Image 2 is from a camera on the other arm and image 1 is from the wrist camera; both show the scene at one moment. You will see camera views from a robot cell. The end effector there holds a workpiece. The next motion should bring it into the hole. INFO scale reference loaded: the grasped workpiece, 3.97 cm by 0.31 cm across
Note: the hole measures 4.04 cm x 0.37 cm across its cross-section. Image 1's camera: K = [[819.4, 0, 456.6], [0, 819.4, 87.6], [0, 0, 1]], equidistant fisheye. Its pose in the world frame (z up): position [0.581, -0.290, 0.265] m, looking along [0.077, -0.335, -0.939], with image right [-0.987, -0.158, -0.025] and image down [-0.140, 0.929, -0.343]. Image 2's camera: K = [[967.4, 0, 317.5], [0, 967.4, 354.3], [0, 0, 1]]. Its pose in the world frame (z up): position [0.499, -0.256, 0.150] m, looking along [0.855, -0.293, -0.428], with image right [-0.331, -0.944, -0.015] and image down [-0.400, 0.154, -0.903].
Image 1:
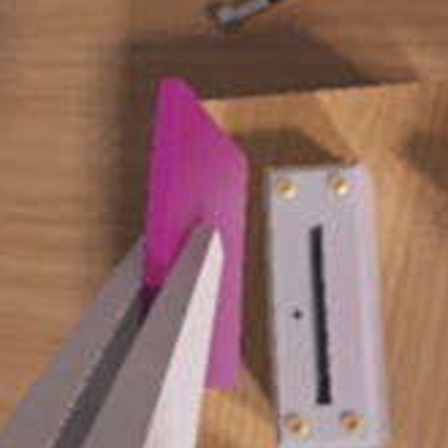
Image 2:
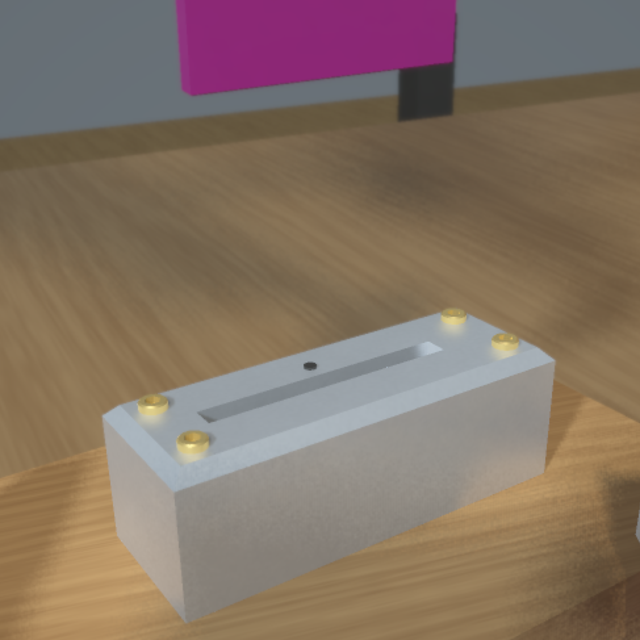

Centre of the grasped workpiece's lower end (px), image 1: (233, 270)
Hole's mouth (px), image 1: (318, 314)
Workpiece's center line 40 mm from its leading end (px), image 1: (162, 234)
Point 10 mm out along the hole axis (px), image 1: (309, 310)
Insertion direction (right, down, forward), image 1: [0.02, 0.34, 0.94]
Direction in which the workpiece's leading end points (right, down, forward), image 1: [-0.04, 0.33, 0.94]
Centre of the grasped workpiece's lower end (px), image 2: (324, 76)
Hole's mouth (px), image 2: (327, 379)
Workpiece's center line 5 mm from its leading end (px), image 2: (324, 38)
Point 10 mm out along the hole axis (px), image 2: (326, 315)
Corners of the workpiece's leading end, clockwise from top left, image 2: (181, 91), (439, 59), (452, 63), (190, 96)
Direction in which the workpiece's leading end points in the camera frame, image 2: [0.00, 0.88, 0.48]
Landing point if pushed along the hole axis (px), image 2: (327, 354)
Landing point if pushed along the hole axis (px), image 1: (286, 295)
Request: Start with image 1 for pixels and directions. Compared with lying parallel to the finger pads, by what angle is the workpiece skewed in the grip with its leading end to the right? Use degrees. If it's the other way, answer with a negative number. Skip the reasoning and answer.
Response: -2
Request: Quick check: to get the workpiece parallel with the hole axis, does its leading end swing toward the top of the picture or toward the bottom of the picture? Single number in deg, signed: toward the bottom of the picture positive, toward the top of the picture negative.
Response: 1
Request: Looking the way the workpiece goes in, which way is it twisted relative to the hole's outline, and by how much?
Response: Clockwise, 4°
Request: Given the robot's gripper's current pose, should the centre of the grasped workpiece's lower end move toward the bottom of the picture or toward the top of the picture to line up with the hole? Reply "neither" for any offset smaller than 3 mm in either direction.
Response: Down
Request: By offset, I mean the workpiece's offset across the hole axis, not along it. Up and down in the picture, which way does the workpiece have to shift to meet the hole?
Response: Down
